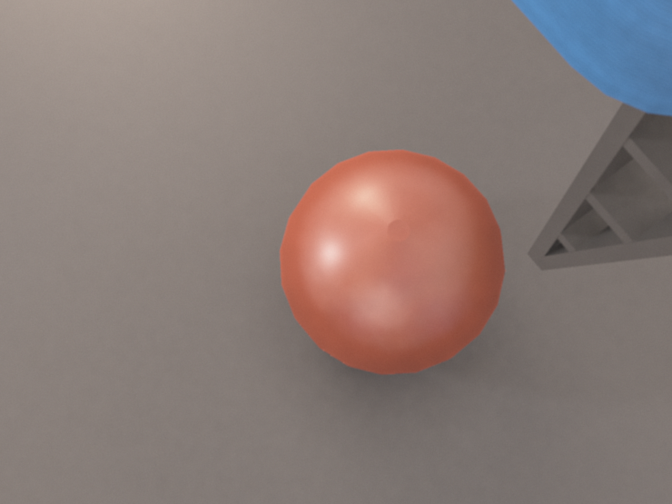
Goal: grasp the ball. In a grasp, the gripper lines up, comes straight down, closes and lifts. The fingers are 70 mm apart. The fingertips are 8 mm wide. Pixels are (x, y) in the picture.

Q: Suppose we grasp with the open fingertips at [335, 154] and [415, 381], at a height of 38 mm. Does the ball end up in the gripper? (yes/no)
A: yes
